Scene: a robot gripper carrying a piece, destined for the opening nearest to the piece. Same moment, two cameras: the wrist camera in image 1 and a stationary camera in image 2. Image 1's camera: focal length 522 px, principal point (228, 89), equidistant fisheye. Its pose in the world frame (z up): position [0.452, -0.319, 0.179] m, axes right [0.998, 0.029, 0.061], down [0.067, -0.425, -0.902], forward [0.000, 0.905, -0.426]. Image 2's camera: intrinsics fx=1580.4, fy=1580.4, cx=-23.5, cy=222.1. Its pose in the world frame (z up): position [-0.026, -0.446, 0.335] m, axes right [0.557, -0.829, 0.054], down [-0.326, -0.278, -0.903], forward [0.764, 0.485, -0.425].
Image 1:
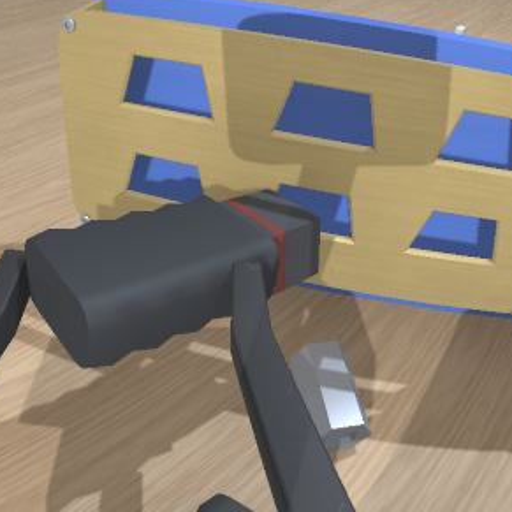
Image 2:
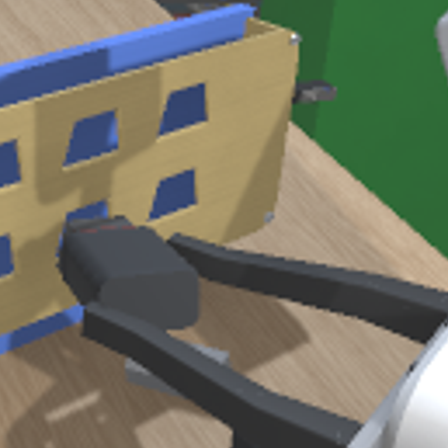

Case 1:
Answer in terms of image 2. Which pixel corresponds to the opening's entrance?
(87, 228)
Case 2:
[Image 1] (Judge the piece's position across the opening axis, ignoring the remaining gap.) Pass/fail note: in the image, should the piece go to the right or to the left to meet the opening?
To the right
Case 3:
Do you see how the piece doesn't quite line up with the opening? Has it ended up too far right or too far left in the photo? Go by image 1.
It's ended up too far left.
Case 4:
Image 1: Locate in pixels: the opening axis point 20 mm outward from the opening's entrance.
(301, 249)
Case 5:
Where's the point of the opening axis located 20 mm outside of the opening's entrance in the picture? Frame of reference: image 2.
(124, 245)
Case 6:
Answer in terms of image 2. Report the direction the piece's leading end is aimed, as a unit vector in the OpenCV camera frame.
[-0.15, -0.25, 0.96]
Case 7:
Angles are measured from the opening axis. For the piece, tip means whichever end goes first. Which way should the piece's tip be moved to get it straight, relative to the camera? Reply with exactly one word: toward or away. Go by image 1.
toward
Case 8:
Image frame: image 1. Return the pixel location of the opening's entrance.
(310, 213)
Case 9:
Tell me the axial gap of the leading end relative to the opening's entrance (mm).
10 mm
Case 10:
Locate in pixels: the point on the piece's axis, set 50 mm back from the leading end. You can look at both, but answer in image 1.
(170, 267)
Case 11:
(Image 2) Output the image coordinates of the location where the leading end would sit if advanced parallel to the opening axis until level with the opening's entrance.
(77, 230)
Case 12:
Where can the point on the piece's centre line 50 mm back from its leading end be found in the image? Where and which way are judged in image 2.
(125, 274)
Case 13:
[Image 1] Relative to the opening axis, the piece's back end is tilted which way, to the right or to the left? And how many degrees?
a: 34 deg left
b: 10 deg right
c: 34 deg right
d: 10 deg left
a
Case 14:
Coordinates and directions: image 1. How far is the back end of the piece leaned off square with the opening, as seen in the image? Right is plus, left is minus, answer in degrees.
-34°
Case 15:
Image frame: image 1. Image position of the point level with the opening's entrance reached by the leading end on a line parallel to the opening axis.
(294, 209)
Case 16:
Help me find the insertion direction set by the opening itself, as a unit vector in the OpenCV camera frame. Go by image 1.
[0.27, -0.40, 0.88]
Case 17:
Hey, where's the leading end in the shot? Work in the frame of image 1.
(289, 226)
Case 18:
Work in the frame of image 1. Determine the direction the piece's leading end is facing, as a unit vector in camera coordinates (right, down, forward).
[0.73, -0.06, 0.68]
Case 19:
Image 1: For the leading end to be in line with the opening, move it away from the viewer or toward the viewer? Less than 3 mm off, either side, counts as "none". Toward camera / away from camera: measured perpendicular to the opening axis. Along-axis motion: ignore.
none
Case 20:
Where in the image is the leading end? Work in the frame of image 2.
(95, 239)
